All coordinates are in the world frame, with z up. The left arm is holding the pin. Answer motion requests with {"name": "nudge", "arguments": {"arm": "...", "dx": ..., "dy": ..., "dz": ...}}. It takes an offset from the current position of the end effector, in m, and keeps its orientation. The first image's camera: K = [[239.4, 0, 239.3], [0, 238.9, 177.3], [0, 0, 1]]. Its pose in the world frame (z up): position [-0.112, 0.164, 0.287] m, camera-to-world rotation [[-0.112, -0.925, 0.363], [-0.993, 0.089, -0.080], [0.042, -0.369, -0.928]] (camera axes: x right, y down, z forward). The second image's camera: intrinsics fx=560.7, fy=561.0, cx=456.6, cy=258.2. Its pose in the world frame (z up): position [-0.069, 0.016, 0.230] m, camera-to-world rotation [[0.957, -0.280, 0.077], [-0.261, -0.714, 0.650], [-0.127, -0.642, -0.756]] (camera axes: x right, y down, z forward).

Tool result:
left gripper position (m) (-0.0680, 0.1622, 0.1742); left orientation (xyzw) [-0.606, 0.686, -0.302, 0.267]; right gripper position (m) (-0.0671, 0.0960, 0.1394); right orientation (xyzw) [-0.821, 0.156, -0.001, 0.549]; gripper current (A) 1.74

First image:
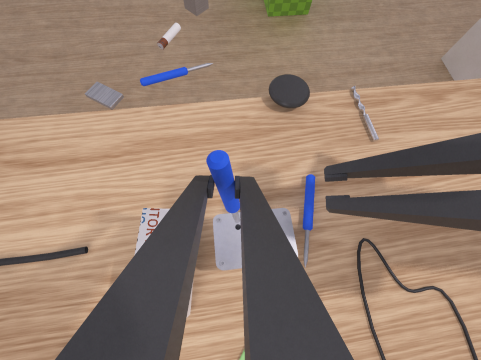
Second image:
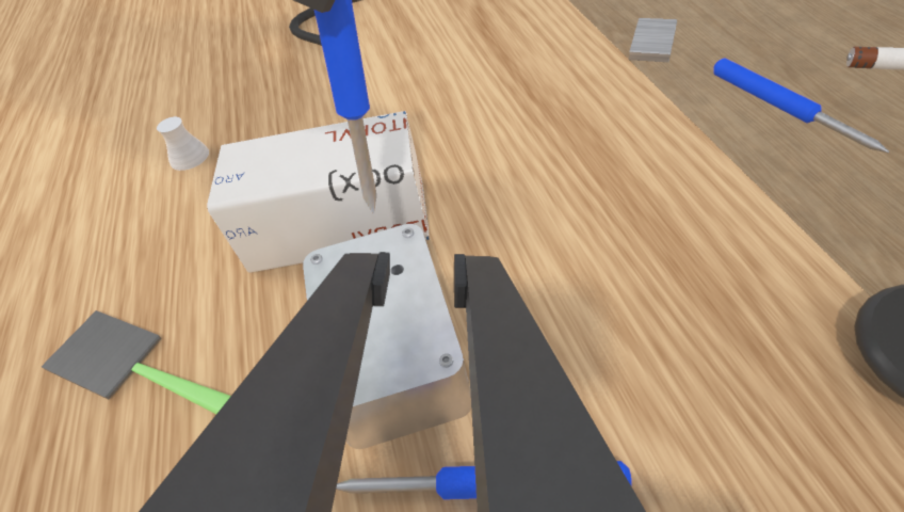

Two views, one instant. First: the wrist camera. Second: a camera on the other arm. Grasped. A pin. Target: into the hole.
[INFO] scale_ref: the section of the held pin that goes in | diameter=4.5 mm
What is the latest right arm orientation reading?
[-0.821, 0.156, -0.001, 0.549]
